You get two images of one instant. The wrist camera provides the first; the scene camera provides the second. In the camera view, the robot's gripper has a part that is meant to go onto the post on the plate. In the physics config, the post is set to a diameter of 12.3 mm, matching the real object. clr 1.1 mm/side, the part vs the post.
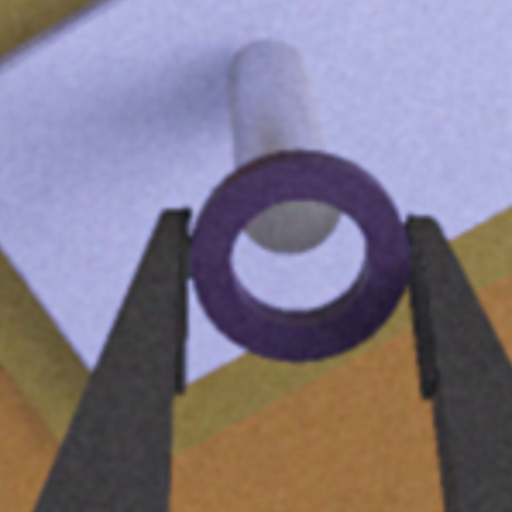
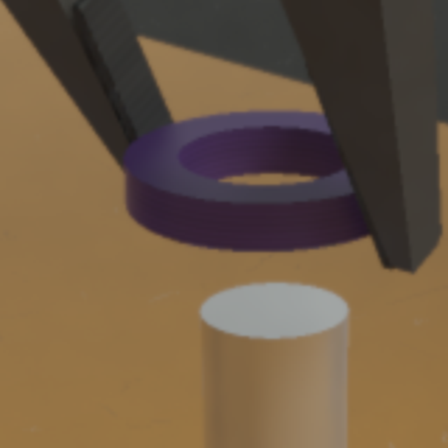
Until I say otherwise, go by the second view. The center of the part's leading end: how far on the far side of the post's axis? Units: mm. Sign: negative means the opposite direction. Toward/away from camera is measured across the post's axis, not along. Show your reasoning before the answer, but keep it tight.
The second view: leading end at [268, 203], post at [274, 310]
The first view: leading end at [297, 249], post at [289, 206]
Let g be the gap along the axis, d the offset away from the second view's camera, and s the offset to the right in the second view
s ≈ -0.4 mm
In the second view it looks 8.6 mm out along the axis: 0.93 g + 0.37 d = 8.6
In the first view it looks 4.7 mm out along the axis: 0.38 g - 0.81 d - 0.45 s = 4.7
Solving: g = 9.7 mm, d = -1.0 mm
Answer: -1.0
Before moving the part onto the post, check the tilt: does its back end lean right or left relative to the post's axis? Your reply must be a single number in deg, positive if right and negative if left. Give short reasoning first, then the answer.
Leading end at [268, 203]
10 mm back along its center line: [266, 84]
If it were straight, that would be at [266, 84]
The difference has a component of 0.0 px left
At about 12.56 px/mm, that's 0.0 / 12.56 = 0.0 mm
Its back end leans asin(0.0 / 10) = 0° that way
Answer: 0
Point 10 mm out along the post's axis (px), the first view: [295, 240]
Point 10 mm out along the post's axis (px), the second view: [273, 195]
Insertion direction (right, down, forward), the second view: [0.03, 0.89, 0.45]
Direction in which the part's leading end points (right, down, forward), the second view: [0.03, 0.89, 0.45]
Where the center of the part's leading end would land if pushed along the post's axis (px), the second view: [269, 314]
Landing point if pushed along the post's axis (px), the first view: [292, 215]
